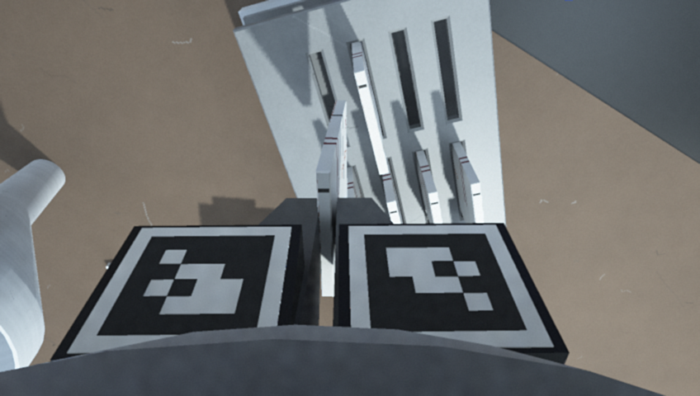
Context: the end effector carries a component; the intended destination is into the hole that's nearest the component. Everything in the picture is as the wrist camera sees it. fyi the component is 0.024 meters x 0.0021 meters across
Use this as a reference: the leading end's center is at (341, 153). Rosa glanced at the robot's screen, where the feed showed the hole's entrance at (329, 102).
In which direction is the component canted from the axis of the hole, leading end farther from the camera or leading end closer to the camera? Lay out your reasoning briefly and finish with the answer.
If it were straight, the component would be seen about 28° from end-on
It's seen about 25° from end-on
Its rear end leans 28 - 25 = 3° closer to the camera, so its leading end points farther from the camera
So: farther
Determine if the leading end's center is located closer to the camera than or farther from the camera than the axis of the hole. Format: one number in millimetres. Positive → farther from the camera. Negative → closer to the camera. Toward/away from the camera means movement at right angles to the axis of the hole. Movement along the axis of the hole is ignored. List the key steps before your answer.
Leading end at (341, 153), hole at (329, 102)
Gap along the axis ≈ 18.9 mm
Pushed straight in, it lands at (341, 118)
Its miss has a component of 15.1 px farther from the camera
Scale that way ≈ 3.76 px/mm
Offset = 15.1 / 3.76 = 4.0 mm
So: +4.0
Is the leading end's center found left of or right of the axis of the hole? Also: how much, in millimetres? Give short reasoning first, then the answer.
Leading end at (341, 153), hole at (329, 102)
Gap along the axis ≈ 18.9 mm
Pushed straight in, it lands at (341, 118)
Its miss has a component of 12.9 px right
Scale that way ≈ 4.0 px/mm
Offset = 12.9 / 4.0 = 3.2 mm
So: right, 3.2 mm
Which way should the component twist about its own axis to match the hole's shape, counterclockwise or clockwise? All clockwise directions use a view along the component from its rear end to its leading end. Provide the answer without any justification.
counterclockwise
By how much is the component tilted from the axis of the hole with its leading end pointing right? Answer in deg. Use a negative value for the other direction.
+5
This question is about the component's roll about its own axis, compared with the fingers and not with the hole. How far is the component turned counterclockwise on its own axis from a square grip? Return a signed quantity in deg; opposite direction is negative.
0
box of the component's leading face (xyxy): [335, 99, 347, 200]
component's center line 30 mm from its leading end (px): (327, 232)
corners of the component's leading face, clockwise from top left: (335, 99), (346, 100), (347, 200), (338, 200)
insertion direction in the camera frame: [-0.02, -0.55, 0.83]
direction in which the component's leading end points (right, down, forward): [0.06, -0.51, 0.86]
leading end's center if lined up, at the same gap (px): (327, 136)
